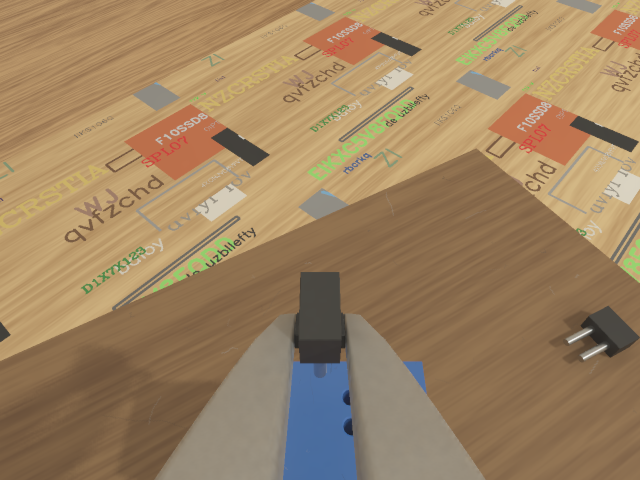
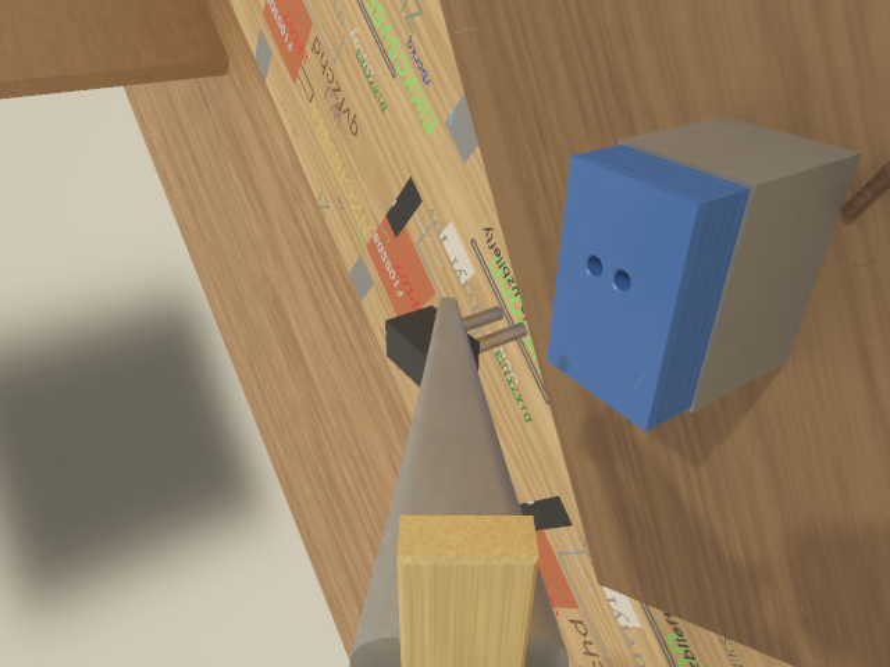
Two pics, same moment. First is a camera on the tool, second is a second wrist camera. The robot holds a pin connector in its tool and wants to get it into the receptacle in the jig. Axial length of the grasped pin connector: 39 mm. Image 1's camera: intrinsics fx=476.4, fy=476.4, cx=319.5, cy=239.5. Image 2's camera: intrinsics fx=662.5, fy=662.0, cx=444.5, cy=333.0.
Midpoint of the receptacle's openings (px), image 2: (606, 273)
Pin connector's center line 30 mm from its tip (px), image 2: (431, 349)
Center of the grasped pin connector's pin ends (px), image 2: (510, 320)
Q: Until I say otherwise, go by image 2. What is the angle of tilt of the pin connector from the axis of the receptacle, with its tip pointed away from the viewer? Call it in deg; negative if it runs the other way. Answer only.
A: 0.0
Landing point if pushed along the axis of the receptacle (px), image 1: (319, 387)
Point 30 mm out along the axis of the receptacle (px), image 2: (534, 299)
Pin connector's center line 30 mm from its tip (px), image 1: (319, 317)
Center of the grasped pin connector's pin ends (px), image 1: (319, 356)
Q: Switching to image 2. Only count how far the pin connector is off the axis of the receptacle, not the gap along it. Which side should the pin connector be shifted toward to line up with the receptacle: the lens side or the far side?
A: the lens side
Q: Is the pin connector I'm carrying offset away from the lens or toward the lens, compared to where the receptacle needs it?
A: It's offset away from the lens.
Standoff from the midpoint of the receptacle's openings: 29.9 mm
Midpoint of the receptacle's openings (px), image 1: (351, 411)
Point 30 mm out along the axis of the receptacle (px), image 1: (355, 382)
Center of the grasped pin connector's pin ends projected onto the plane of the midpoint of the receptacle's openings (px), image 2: (579, 296)
